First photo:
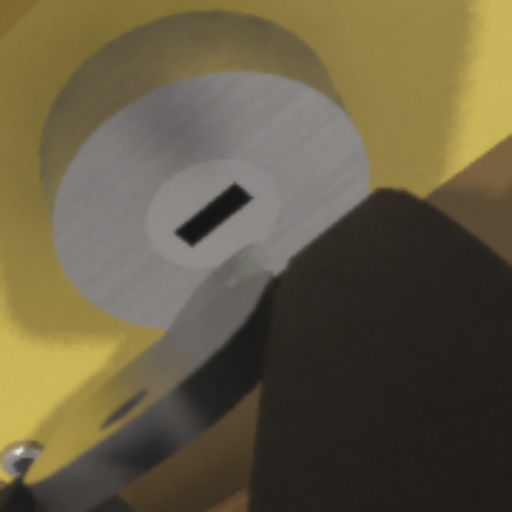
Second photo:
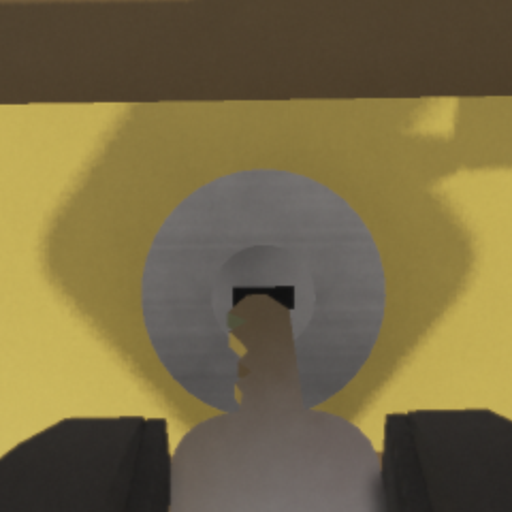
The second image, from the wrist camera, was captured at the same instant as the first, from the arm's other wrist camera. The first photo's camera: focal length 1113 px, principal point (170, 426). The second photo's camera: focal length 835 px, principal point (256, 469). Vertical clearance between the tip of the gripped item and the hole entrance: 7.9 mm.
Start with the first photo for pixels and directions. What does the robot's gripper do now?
Swing the gripped item's back end 16 degrees to the right and 31 degrees further from the camera, pivoting on its tip. Shift the gripped item 1.0 mm to the left. Then push it straight in.
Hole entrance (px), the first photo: (213, 215)
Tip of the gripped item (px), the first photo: (240, 264)
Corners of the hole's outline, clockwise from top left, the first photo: (172, 232), (235, 181), (253, 198), (191, 247)
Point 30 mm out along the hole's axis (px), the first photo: (295, 456)
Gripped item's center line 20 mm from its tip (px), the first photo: (192, 342)
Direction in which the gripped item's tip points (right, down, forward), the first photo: [0.24, -0.42, 0.87]
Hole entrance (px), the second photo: (263, 298)
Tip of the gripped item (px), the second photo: (256, 302)
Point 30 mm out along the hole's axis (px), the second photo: (271, 319)
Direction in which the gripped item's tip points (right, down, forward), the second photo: [-0.07, -0.76, 0.64]
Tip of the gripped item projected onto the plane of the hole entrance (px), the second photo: (255, 298)
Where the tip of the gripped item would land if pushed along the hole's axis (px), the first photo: (221, 209)
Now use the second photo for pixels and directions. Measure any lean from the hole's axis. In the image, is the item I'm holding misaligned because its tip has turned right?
No
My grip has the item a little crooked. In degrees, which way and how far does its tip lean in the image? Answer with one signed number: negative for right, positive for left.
3°
